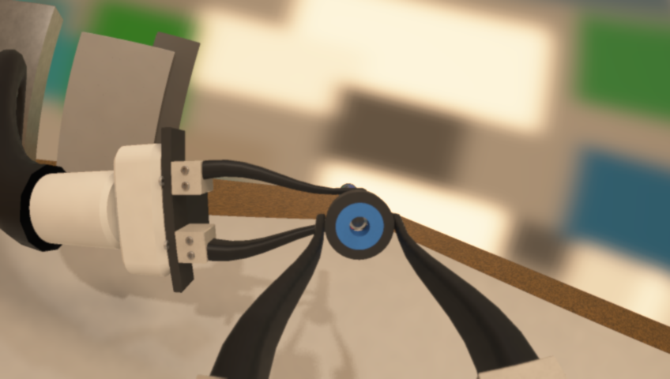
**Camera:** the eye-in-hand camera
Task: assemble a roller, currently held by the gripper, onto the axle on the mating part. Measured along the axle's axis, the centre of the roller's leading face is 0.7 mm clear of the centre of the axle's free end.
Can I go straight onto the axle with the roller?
Yes. It's lined up and straight, so push it straight on.
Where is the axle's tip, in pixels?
[357, 221]
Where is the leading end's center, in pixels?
[358, 221]
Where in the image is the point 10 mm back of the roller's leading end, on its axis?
[359, 226]
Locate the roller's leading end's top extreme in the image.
[358, 189]
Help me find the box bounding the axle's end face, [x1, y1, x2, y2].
[351, 214, 364, 227]
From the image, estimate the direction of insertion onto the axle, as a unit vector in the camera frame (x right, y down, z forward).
[0.01, -0.09, 1.00]
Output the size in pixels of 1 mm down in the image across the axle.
2.3
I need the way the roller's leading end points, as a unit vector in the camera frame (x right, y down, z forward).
[0.01, -0.09, 1.00]
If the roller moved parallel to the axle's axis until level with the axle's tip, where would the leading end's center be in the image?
[357, 221]
